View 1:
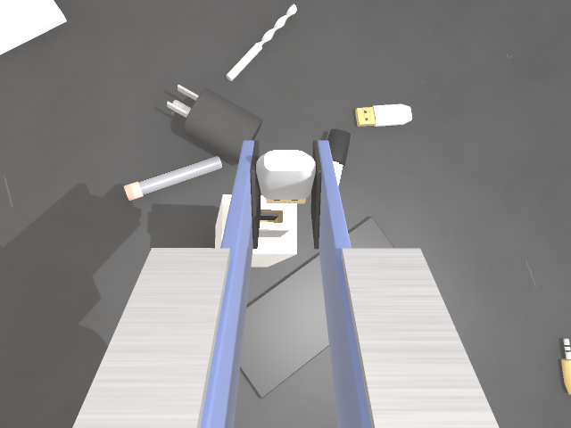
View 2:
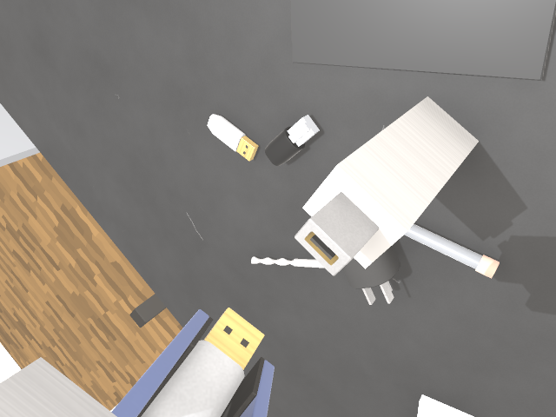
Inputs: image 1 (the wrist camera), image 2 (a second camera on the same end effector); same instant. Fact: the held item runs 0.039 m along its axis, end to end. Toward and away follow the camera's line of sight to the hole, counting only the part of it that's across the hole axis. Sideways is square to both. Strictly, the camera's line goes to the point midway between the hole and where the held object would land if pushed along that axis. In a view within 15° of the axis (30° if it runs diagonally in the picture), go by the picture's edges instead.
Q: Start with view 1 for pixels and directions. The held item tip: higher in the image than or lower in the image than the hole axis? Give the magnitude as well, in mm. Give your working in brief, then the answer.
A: Tip at (285, 196), hole at (267, 216)
Gap along the axis ≈ 42.7 mm
Pushed straight in, it lands at (267, 218)
Its miss has a component of 2.2 px down in the image
Scale that way ≈ 2.48 px/mm
Offset = 2.2 / 2.48 = 0.9 mm
Final answer: Lower, 0.9 mm
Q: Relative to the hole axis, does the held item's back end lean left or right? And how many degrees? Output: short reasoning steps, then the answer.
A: Tip at (285, 196)
30 mm back along its center line: (285, 171)
If it were straight, that would be at (306, 172)
The difference has a component of 20.5 px left
At about 3.92 px/mm, that's 20.5 / 3.92 = 5.2 mm
Its back end leans asin(5.2 / 30) = 10° that way, so its tip points right
Final answer: Left, 10 degrees
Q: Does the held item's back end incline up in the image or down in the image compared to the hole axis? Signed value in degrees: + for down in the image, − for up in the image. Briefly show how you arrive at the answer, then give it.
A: Tip at (285, 196)
30 mm back along its center line: (285, 171)
If it were straight, that would be at (306, 172)
The difference has a component of 0.6 px up in the image
At about 3.87 px/mm, that's 0.6 / 3.87 = 0.2 mm
Its back end leans asin(0.2 / 30) = 0° that way
Final answer: 0
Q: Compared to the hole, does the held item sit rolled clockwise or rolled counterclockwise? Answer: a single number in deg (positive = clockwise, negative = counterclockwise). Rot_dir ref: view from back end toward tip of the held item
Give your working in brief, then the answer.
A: Across its tip, its midline runs from (266, 196) to (305, 196)
Matched to the hole, that would run from (266, 196) to (305, 196)
So it's rolled about 0°
Final answer: 0
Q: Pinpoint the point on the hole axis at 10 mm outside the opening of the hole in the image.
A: (270, 211)
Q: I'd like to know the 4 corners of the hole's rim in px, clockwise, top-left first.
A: (251, 209), (282, 210), (282, 222), (251, 222)
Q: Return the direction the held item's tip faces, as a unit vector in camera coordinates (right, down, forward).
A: [0.00, 0.17, 0.98]
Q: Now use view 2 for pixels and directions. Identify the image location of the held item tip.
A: (243, 324)
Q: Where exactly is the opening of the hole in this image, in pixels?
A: (321, 248)
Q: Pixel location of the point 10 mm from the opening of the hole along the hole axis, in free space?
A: (305, 263)
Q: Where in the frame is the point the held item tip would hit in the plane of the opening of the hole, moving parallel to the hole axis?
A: (322, 246)
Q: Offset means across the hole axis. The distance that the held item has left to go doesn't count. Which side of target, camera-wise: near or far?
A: Near.
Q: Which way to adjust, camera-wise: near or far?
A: Far.
